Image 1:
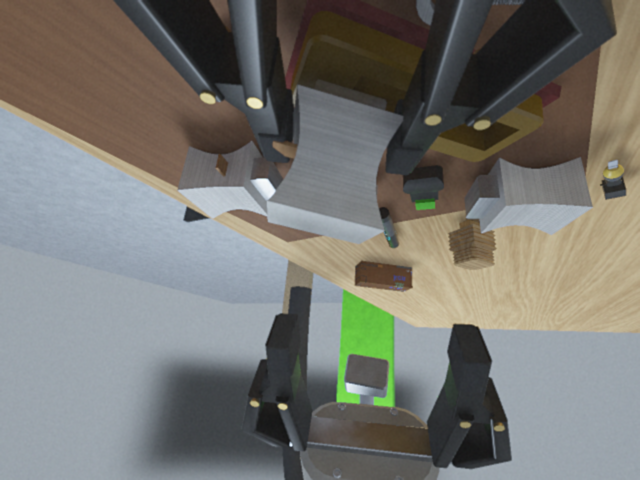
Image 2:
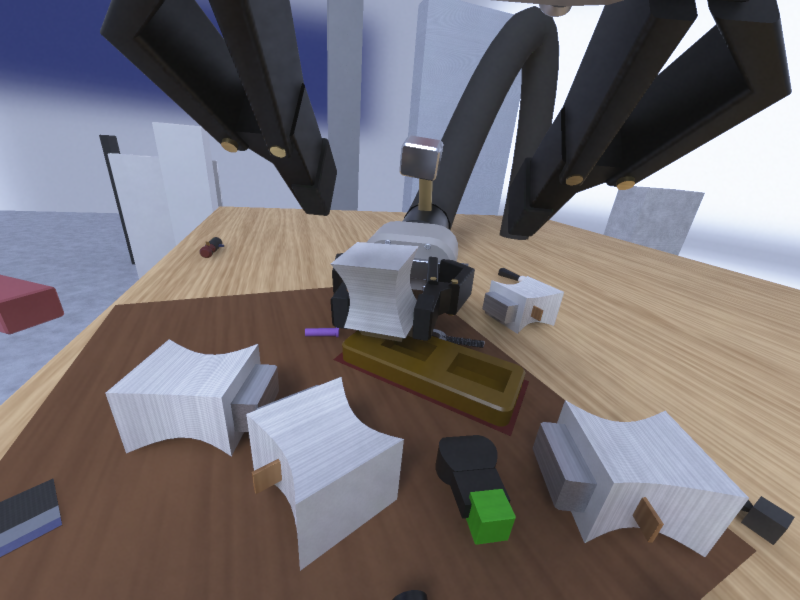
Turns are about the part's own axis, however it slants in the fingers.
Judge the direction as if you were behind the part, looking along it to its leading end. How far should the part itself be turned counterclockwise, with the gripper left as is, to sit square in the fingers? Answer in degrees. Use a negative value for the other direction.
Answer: 9

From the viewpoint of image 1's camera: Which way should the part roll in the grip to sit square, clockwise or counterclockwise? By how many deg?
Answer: Counterclockwise, 9°

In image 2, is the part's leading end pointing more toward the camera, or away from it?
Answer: Away

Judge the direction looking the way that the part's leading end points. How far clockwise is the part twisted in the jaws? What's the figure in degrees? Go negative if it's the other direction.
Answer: 9

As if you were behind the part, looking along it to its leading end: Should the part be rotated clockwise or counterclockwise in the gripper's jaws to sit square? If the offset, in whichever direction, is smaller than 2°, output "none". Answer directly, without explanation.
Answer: Counterclockwise
